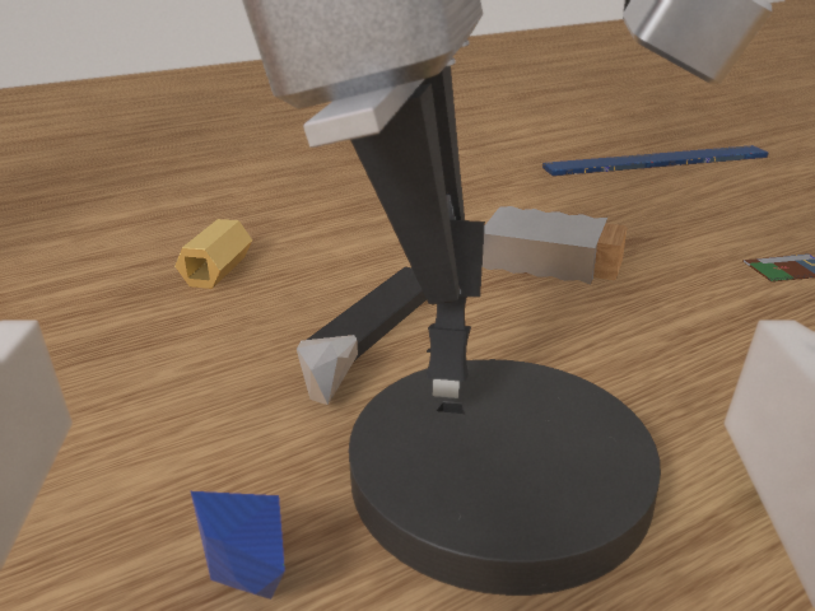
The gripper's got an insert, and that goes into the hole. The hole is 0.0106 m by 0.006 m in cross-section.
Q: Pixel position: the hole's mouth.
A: [451, 407]

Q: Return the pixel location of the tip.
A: [446, 395]

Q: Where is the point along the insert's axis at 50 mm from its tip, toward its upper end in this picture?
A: [453, 255]

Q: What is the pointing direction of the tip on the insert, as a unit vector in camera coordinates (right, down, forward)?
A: [-0.04, 0.99, 0.14]

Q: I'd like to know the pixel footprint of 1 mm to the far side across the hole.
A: 1.6

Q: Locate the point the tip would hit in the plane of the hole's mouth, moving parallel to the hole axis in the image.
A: [446, 414]

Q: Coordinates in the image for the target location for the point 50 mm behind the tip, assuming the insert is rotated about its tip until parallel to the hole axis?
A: [447, 268]

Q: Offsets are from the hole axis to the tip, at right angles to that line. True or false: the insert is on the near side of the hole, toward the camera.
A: True

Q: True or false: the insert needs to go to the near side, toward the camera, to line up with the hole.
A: False

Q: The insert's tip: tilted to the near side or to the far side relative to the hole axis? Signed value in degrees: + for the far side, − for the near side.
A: -20.6

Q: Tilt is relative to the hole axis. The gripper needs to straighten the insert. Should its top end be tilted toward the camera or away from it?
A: toward

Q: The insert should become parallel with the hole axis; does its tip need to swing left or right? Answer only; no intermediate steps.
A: right

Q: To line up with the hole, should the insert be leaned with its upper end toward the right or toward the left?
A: Its upper end should be leaned toward the left.
